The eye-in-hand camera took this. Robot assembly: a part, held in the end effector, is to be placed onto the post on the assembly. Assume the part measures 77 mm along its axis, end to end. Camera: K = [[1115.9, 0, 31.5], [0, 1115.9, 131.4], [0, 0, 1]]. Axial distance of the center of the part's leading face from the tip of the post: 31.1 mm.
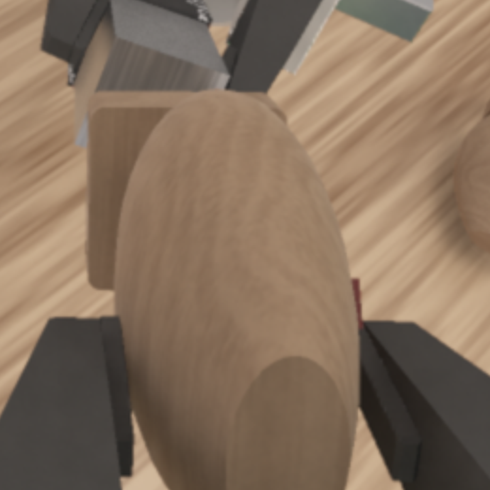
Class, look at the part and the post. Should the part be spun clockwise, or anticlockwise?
clockwise
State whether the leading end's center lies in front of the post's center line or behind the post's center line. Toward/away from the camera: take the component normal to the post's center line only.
behind
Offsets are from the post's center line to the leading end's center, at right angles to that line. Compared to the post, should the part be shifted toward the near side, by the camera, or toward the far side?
Toward the near side, 0.7 mm.
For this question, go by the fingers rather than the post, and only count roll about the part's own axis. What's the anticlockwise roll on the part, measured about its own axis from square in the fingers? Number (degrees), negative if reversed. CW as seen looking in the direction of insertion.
0.0
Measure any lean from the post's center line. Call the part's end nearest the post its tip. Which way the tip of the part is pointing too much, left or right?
It points too much to the left.
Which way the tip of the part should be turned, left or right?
It should be turned to the right.
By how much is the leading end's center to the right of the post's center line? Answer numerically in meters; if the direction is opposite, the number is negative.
0.0017
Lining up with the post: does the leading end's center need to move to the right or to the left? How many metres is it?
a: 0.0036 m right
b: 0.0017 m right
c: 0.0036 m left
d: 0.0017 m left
d
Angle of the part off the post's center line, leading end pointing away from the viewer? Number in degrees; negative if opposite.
4.7
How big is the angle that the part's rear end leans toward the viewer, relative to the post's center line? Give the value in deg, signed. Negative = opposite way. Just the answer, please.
4.7
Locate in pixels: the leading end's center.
[177, 180]
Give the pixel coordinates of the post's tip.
[150, 110]
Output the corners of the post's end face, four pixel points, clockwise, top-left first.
[115, 36], [229, 75], [184, 181], [74, 144]
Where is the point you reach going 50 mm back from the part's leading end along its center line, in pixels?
[232, 321]
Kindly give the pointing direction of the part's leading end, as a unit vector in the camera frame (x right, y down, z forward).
[0.01, -0.26, 0.97]
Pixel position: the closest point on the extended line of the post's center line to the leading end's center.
[164, 178]
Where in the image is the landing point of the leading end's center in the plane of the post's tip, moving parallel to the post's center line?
[161, 111]
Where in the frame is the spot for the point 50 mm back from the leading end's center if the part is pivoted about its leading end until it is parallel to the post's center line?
[218, 359]
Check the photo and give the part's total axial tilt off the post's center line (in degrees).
5.4 degrees
